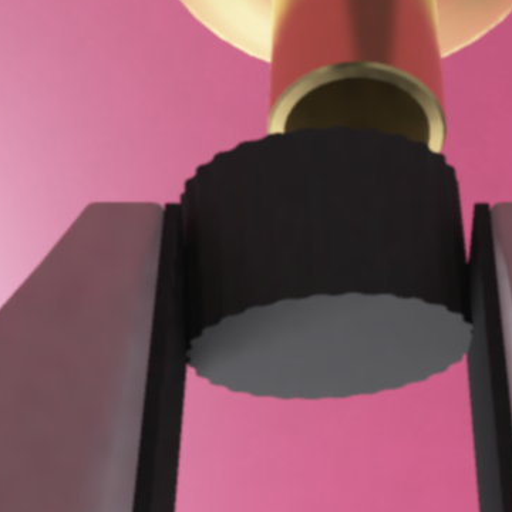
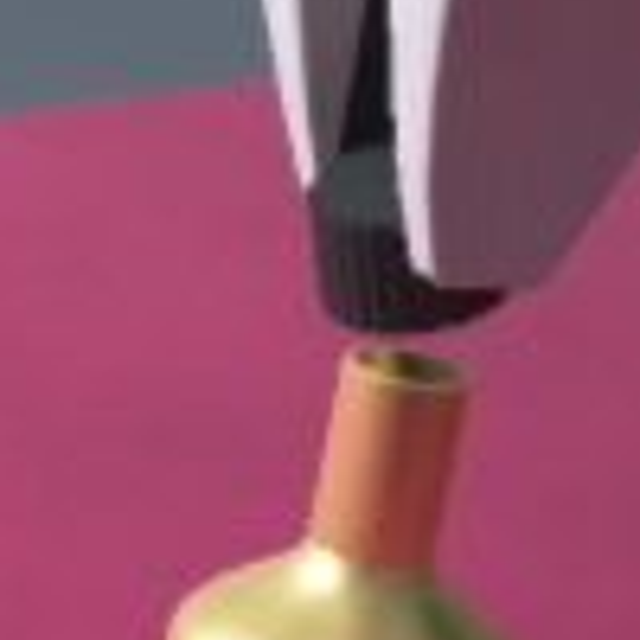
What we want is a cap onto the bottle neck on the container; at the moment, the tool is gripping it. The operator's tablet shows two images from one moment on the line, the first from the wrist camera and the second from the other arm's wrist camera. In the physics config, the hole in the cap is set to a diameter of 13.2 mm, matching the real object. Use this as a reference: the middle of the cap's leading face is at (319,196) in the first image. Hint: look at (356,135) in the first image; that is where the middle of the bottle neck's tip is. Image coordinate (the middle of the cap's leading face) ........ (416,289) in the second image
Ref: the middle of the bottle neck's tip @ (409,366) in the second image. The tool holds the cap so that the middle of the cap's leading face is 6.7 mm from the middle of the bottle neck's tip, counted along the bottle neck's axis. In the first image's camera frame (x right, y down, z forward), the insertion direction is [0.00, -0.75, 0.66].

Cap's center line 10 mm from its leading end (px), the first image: (330,336)
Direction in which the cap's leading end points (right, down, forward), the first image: [-0.07, -0.93, 0.36]
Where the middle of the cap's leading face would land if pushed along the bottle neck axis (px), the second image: (402,357)

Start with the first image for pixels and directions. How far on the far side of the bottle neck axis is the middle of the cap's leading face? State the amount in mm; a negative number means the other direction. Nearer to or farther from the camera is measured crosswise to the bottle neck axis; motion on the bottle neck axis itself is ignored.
-1
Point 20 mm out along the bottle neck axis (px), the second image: (452,157)

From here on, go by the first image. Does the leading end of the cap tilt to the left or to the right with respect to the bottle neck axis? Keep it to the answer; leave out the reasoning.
Left

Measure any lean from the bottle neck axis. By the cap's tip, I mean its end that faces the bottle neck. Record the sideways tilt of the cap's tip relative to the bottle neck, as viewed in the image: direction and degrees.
Left, 4°
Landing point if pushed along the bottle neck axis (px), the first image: (319,130)

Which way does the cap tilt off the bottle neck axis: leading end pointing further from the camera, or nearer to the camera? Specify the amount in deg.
Nearer, 20°
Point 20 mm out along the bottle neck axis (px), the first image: (361,352)

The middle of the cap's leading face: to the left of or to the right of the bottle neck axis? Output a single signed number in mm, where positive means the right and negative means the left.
-3

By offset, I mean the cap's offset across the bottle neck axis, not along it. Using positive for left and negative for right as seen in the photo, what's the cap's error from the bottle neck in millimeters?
+3 mm

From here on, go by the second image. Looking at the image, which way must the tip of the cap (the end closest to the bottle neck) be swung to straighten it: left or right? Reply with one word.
left

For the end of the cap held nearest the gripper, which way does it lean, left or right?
left
